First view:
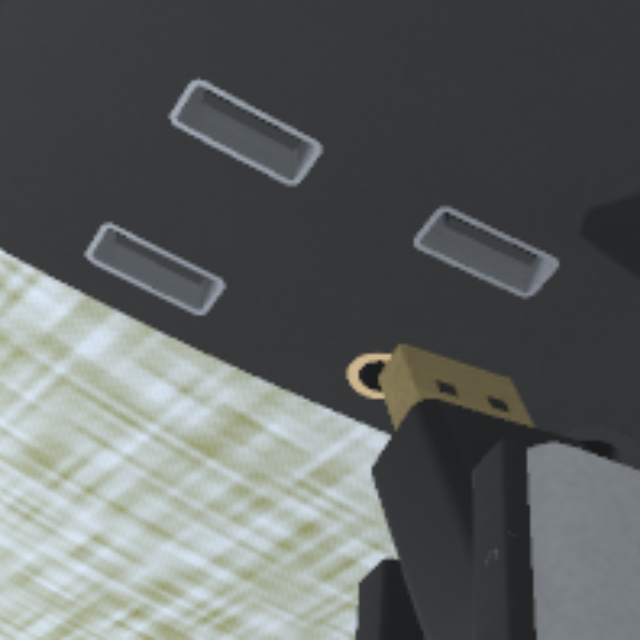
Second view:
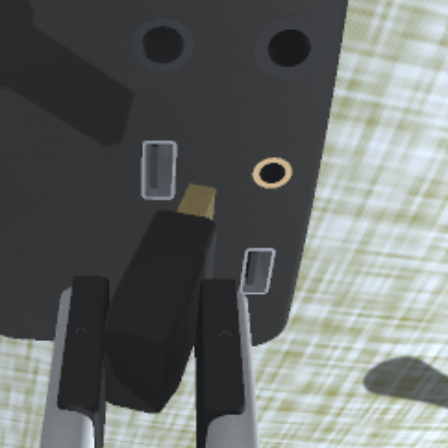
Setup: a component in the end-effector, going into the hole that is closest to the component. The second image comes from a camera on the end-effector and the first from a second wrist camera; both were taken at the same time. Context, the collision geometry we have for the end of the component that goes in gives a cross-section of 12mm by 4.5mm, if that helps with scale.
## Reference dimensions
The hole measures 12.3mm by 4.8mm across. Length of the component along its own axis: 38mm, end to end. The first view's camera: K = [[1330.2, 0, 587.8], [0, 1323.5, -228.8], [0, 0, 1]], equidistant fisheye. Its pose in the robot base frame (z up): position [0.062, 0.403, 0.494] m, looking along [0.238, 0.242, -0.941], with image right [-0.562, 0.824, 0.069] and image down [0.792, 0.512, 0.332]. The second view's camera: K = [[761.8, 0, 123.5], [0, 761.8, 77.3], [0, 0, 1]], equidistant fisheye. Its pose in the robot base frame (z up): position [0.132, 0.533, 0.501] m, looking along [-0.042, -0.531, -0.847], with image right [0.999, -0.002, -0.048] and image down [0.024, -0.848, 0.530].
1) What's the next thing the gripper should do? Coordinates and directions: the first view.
Swing the component's back end 14° to the left and 9° away from the viewer, pivoting on its tip. Shift the component 3.8 mm to the right and 5.9 mm toward the viewer. Then slide it straight in.
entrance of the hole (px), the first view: [486, 253]
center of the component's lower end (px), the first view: [444, 378]
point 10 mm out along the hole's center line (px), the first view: [487, 323]
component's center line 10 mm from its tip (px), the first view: [472, 444]
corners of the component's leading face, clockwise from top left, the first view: [399, 340], [511, 377], [488, 413], [376, 378]
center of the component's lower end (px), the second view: [200, 215]
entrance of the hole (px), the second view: [158, 170]
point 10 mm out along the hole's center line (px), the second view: [158, 208]
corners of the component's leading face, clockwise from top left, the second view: [189, 182], [216, 187], [210, 246], [185, 241]
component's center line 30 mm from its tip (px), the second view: [150, 333]
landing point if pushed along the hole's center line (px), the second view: [198, 172]
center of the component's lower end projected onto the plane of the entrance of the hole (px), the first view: [446, 297]
